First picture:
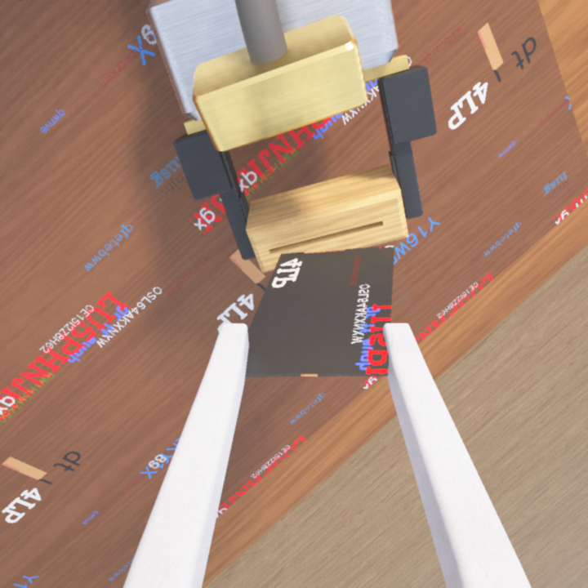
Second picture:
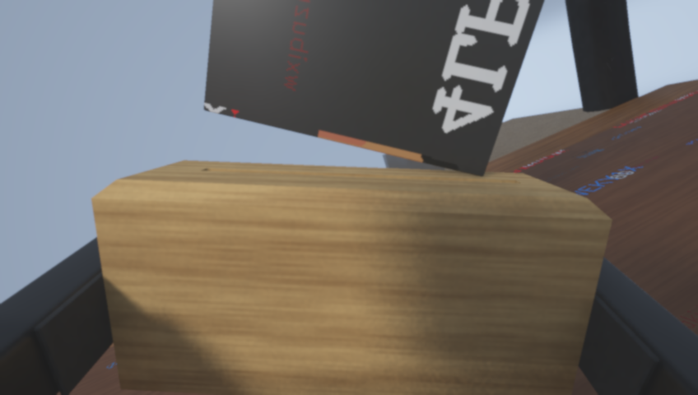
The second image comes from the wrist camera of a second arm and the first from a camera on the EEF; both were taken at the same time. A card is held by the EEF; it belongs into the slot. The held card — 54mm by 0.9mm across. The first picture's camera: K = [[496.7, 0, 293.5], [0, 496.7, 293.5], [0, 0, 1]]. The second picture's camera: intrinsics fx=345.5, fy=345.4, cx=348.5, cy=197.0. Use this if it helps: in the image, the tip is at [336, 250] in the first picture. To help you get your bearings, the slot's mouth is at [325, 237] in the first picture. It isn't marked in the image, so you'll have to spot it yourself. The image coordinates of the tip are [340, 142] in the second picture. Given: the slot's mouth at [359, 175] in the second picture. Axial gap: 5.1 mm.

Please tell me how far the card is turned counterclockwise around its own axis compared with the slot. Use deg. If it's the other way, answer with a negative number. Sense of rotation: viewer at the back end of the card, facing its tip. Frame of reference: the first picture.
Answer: -5
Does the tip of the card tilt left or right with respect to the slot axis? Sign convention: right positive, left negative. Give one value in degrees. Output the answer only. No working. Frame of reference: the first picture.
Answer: 11
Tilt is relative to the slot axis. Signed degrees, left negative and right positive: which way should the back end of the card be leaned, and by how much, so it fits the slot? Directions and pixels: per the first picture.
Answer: +11°
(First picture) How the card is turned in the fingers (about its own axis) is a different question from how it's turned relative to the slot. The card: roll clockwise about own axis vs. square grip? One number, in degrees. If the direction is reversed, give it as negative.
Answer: -10
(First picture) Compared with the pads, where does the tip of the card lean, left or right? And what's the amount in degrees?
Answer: Right, 10 degrees
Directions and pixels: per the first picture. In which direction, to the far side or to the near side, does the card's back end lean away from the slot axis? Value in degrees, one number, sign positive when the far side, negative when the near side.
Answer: -2
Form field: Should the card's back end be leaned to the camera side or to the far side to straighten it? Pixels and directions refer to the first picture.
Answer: The back end should be leaned 2° to the far side.
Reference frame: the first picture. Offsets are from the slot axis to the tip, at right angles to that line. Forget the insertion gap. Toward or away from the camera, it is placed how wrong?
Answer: Too far away from the camera
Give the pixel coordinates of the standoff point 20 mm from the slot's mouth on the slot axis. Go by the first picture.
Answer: [327, 259]
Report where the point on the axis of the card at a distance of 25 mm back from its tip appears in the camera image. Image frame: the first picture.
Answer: [329, 278]
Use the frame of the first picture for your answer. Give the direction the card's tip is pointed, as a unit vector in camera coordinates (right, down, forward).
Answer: [0.19, -0.55, 0.81]
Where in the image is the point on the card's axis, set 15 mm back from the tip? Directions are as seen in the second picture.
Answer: [357, 59]
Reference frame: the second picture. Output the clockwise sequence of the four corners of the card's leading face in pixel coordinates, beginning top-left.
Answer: [210, 112], [212, 111], [474, 174], [475, 175]
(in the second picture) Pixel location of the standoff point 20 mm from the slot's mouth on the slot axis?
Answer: [364, 54]
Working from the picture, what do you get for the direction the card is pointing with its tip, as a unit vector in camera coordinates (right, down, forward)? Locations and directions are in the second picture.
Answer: [-0.21, 0.93, 0.30]
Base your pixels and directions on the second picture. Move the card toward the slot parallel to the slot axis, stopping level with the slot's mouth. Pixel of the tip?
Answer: [339, 169]
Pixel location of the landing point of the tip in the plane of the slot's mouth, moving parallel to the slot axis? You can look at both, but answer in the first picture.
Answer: [335, 245]
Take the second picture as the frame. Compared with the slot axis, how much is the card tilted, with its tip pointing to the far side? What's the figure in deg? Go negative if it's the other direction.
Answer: 3
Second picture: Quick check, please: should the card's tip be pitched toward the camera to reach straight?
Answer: Yes
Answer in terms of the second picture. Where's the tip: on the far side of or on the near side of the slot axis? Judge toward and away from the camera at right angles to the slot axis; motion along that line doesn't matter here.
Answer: Far side
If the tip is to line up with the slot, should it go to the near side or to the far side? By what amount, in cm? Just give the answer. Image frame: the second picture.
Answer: Near side, 0.53 cm
